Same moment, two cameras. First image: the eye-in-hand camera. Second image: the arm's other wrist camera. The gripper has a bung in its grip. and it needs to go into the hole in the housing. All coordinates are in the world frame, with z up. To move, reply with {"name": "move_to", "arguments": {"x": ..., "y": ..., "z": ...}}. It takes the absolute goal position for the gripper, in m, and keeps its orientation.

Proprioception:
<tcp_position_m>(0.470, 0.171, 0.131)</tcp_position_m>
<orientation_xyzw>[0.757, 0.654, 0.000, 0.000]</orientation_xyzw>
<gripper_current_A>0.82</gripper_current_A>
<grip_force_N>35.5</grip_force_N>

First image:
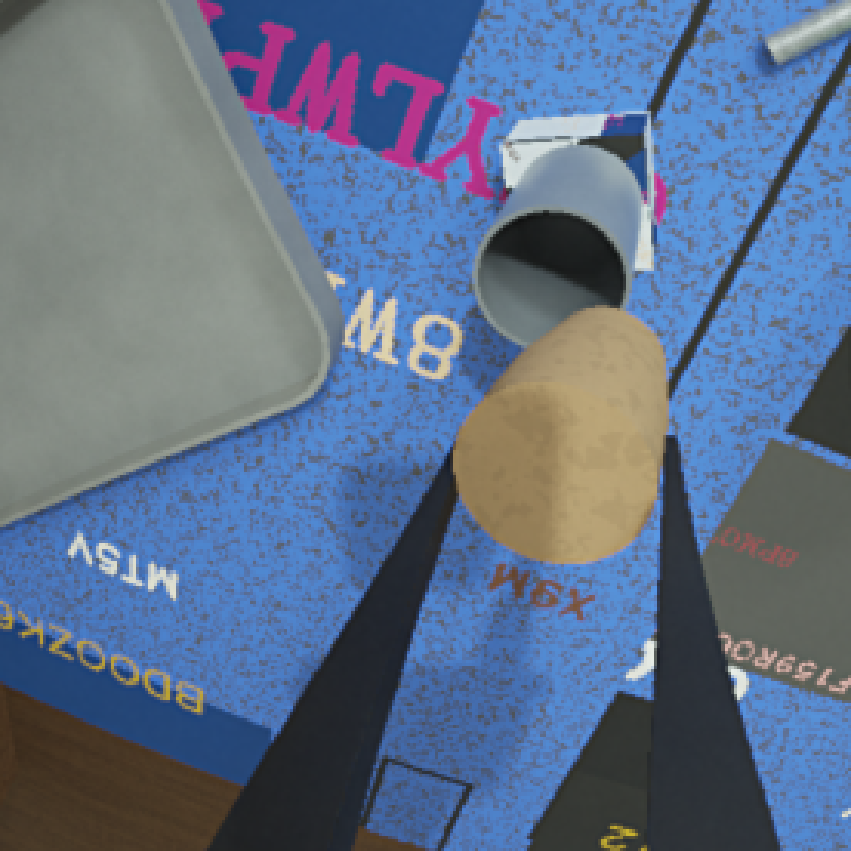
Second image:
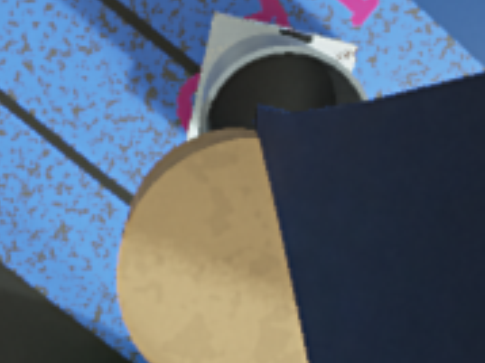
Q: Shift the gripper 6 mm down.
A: {"name": "move_to", "arguments": {"x": 0.470, "y": 0.171, "z": 0.125}}
